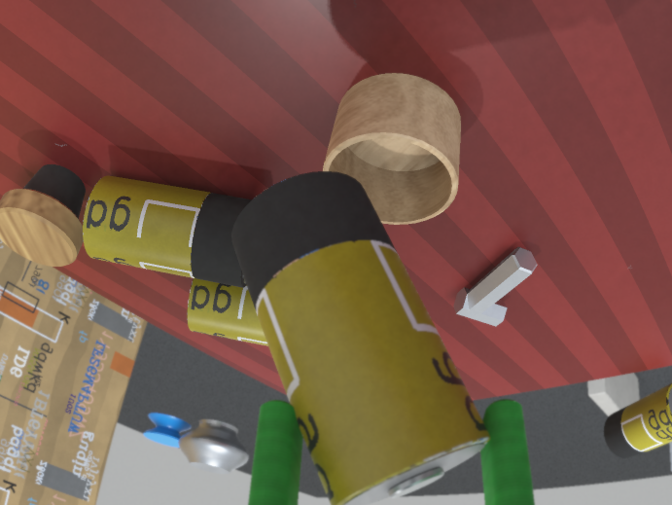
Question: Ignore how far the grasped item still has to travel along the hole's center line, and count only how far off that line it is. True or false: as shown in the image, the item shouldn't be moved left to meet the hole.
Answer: True
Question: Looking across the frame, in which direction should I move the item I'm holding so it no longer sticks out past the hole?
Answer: To the right.
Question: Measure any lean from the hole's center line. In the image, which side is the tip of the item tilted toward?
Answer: Left
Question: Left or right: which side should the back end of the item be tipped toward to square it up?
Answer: Left
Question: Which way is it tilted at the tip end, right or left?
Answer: left
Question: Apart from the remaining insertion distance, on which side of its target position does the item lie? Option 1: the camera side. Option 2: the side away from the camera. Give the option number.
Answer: 1
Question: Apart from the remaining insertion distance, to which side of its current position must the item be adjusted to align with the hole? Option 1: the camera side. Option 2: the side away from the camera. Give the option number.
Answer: 2
